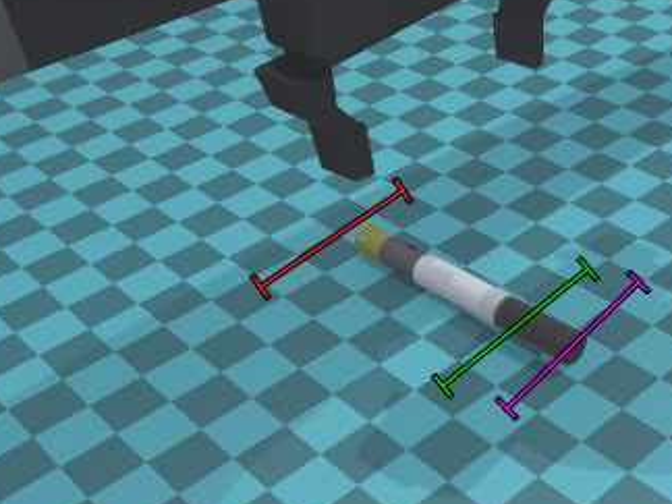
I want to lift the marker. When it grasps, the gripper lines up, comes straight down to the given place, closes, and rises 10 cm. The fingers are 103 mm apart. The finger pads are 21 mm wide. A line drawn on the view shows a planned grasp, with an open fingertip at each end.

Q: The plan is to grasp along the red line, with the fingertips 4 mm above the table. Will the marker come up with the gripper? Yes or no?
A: No
